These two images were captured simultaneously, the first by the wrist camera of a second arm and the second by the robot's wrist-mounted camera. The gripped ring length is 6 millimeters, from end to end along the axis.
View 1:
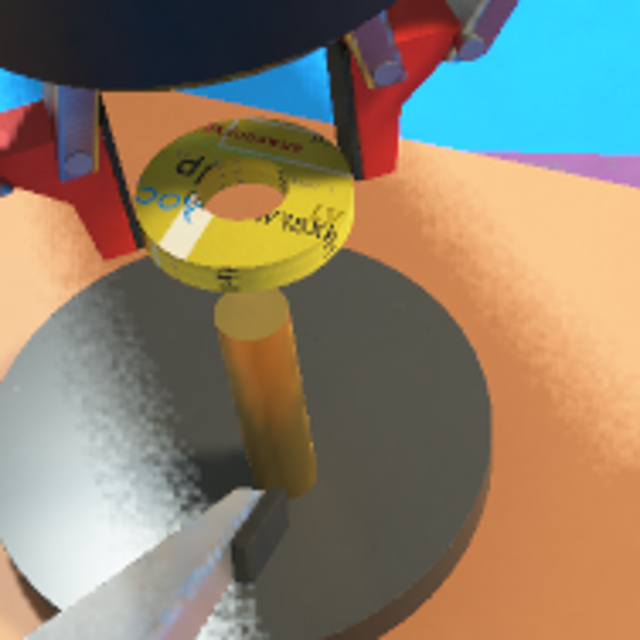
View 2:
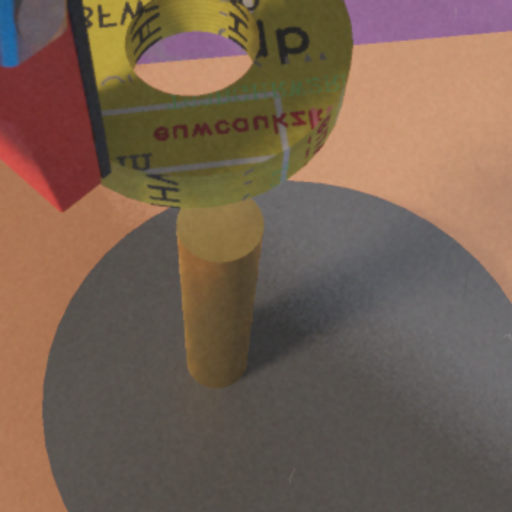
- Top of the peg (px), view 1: [251, 311]
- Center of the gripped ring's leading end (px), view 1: [246, 214]
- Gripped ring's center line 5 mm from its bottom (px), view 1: [243, 193]
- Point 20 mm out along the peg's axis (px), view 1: [237, 239]
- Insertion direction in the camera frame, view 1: [-0.07, 0.71, 0.70]
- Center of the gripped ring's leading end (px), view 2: [193, 81]
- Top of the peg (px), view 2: [220, 224]
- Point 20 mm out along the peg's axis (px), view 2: [222, 138]
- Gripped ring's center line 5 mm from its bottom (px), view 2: [192, 49]
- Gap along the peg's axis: 29.0 mm
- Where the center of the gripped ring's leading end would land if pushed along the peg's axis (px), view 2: [197, 219]
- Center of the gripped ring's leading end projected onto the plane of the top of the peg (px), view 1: [265, 320]
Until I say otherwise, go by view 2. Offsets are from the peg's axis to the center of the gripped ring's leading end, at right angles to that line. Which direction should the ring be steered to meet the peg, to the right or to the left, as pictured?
It should be steered to the right.
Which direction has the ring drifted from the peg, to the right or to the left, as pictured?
It has drifted to the left.
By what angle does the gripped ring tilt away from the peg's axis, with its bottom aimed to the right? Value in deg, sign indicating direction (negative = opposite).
1
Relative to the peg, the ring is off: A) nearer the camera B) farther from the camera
B
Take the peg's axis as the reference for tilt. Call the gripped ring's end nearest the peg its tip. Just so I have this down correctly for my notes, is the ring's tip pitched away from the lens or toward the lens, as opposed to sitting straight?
Away
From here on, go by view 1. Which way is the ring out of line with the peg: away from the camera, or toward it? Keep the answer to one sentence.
It is out of line toward the camera.
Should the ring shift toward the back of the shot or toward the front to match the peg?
Toward the back
